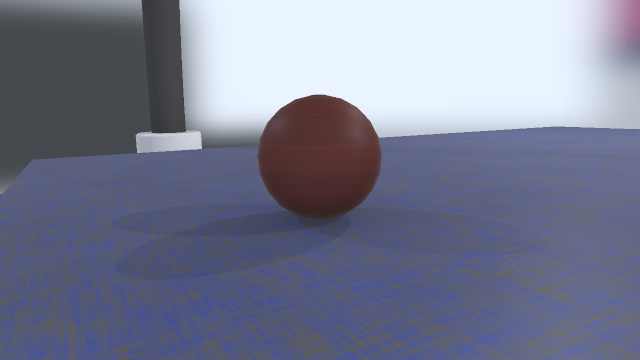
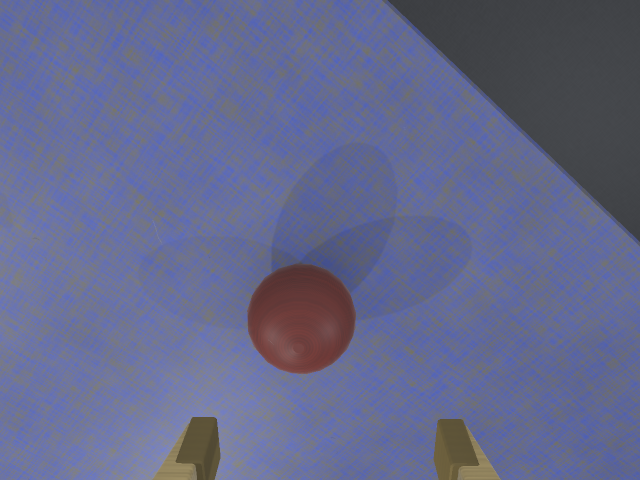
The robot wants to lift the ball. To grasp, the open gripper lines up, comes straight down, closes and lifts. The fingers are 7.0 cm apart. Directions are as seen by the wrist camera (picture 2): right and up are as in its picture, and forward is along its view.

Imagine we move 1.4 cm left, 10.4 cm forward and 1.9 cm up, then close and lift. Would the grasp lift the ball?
Yes
